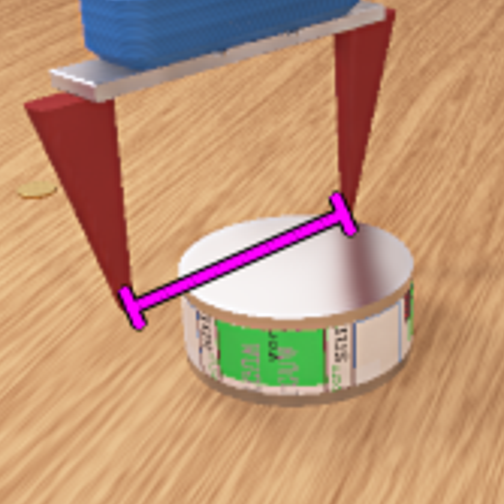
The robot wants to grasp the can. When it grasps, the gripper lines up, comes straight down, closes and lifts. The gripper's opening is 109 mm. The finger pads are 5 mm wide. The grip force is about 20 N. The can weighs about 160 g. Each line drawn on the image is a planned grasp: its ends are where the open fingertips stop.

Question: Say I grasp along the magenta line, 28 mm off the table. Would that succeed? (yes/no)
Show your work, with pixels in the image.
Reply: Open fingertips: (132, 307) and (343, 214)
Way in: clear.
The fingers overlap it by 7 mm from their tips.
They meet a corner or a slope.
That's too steep for friction to hold.
Answer: no
